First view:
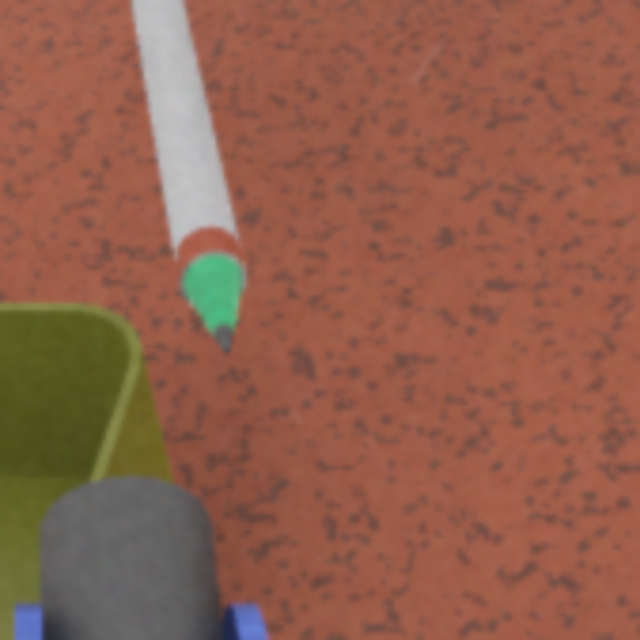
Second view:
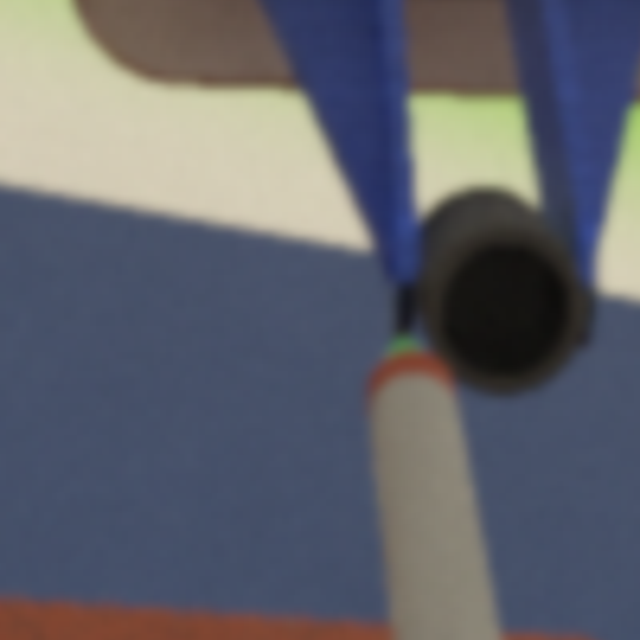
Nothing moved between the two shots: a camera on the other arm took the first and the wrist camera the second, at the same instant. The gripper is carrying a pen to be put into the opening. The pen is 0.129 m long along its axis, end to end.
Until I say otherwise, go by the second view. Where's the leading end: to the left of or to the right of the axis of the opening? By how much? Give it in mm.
Left, 11.7 mm

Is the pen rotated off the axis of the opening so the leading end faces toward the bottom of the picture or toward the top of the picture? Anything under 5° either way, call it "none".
Up

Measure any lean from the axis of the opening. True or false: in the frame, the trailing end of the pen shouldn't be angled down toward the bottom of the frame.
True

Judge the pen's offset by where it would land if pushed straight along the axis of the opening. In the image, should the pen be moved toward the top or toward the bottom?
Bottom

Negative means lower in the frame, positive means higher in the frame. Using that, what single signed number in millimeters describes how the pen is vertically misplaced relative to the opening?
+1.7 mm

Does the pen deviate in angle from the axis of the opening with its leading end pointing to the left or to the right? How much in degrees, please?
Left, 0.4°
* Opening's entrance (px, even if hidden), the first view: [125, 533]
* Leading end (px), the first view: [227, 351]
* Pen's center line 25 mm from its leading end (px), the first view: [203, 236]
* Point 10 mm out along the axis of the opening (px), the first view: [121, 458]
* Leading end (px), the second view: [401, 336]
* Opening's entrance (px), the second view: [505, 311]
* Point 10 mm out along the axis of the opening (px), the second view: [513, 327]
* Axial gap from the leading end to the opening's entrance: 24.6 mm
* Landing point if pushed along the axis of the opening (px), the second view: [390, 295]
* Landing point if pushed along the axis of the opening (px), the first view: [247, 524]
